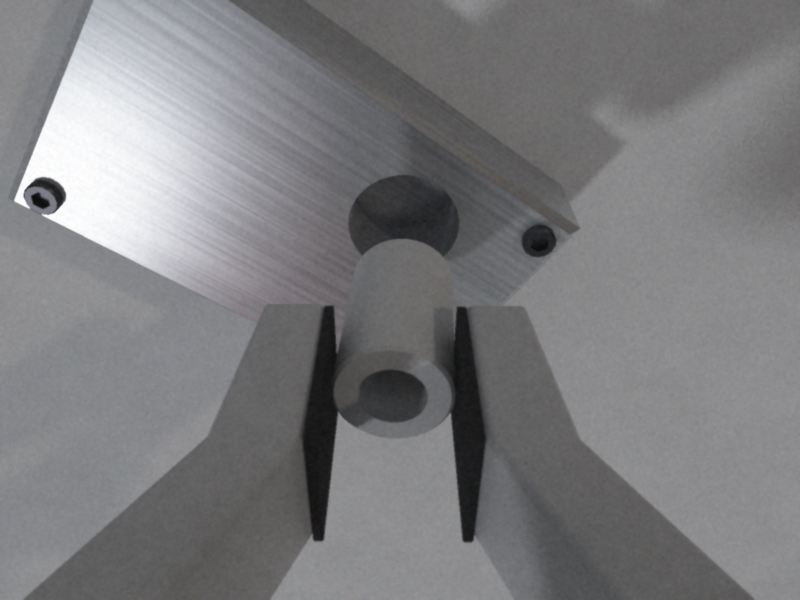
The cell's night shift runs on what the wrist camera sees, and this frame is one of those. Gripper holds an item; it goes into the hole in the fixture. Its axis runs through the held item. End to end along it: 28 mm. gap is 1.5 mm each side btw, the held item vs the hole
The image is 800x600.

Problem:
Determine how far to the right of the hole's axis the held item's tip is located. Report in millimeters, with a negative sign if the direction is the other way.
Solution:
-0.2
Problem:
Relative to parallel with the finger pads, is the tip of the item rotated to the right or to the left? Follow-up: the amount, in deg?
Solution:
3 degrees right
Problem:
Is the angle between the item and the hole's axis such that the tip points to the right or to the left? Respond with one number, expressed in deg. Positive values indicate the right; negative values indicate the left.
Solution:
3
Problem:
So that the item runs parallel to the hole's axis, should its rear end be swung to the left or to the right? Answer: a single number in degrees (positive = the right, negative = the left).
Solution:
3
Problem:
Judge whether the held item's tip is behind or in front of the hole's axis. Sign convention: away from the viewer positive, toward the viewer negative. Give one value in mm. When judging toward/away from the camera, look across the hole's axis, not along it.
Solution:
4.5
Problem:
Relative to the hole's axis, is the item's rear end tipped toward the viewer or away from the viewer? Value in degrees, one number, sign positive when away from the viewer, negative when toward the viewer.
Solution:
-2
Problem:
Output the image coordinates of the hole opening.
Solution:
(403, 225)
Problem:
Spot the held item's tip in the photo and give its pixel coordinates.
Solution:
(403, 282)
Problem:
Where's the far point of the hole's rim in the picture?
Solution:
(404, 271)
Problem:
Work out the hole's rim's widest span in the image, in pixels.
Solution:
111
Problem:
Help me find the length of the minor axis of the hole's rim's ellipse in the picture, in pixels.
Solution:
96
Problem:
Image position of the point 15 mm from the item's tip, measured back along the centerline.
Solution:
(398, 337)
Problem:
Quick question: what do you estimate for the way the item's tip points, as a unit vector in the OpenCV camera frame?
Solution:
[0.05, -0.56, 0.83]
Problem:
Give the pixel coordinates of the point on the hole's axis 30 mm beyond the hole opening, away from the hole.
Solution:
(404, 335)
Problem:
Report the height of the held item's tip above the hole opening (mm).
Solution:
10.9
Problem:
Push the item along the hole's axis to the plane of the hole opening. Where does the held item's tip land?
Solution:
(402, 247)
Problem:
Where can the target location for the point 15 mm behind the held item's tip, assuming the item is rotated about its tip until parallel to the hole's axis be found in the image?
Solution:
(403, 340)
